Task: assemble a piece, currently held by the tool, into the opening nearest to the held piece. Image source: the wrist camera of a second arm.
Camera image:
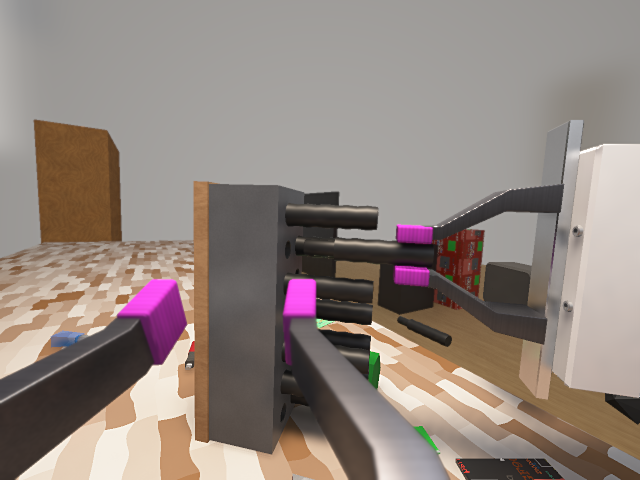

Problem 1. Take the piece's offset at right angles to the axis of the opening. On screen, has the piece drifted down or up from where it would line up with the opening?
Up

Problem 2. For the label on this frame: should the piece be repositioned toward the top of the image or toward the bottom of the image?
Bottom

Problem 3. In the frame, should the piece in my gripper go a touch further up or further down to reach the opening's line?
down

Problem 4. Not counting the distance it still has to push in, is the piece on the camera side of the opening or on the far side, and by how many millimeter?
On the camera side, 3 mm.
